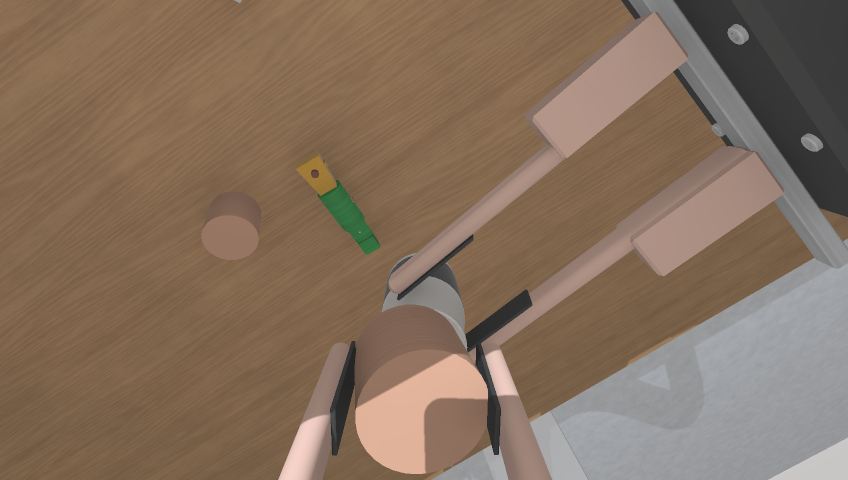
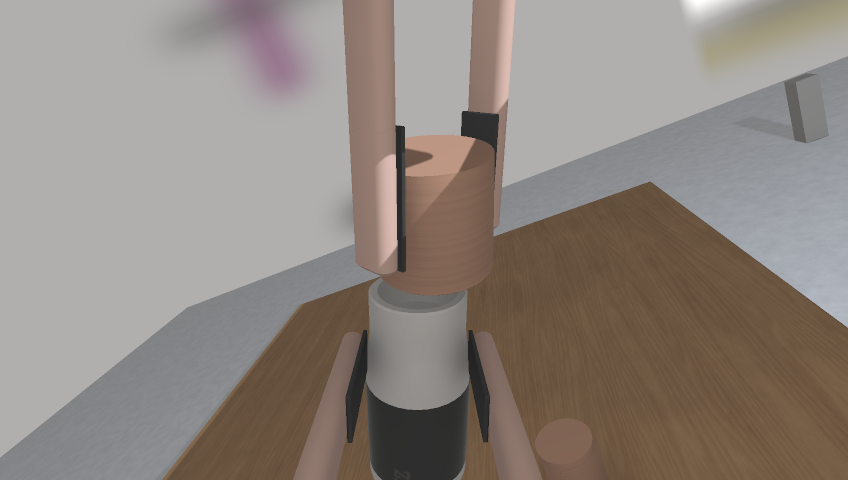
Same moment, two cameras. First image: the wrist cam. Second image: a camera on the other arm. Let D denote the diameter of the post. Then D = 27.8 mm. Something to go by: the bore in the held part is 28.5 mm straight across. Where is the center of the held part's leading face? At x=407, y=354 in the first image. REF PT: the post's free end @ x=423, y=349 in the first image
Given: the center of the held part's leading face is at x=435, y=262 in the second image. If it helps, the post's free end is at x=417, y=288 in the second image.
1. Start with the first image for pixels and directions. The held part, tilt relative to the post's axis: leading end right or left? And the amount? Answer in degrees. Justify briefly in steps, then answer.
Leading end at x=407, y=354
30 mm back along its center line: x=423, y=409
If it were straight, that would be at x=405, y=414
The difference has a component of 17.7 px right
At about 4.2 px/mm, that's 17.7 / 4.2 = 4.2 mm
Its back end leans asin(4.2 / 30) = 8° that way, so its leading end points left
=> Left, 8°

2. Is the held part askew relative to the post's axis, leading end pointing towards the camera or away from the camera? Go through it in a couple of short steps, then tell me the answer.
Leading end at x=407, y=354
30 mm back along its center line: x=423, y=409
If it were straight, that would be at x=405, y=414
The difference has a component of 4.1 px towards the camera
At about 3.73 px/mm, that's 4.1 / 3.73 = 1.1 mm
Its back end leans asin(1.1 / 30) = 2° that way, so its leading end points away from the camera
=> Away

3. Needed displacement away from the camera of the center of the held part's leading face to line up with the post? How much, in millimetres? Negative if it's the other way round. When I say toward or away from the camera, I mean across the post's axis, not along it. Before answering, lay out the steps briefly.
The first image: leading end at x=407, y=354, post at x=423, y=349
The second image: leading end at x=435, y=262, post at x=417, y=288
Let g be the gap along the axis, d the offset away from the first image's camera, and s the offset to the right in the first image
s ≈ -5.0 mm
In the first image it looks 1.3 mm out along the axis: 0.45 g + 0.89 d + 0.03 s = 1.3
In the second image it looks 7.3 mm out along the axis: 0.89 g + 0.31 d - 0.34 s = 7.3
Solving: g = 6.9 mm, d = -1.9 mm
=> +1.9
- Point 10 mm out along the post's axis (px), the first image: x=424, y=365
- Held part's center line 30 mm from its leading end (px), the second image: x=429, y=159
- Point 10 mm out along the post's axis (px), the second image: x=417, y=256
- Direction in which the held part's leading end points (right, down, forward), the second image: [0.06, 0.88, 0.48]
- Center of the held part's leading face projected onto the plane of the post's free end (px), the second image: x=434, y=285
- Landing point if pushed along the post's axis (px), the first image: x=408, y=344

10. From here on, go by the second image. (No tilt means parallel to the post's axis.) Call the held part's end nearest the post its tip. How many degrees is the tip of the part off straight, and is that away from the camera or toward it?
7°, away from the camera

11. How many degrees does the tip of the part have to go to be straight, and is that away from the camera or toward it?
7°, toward the camera
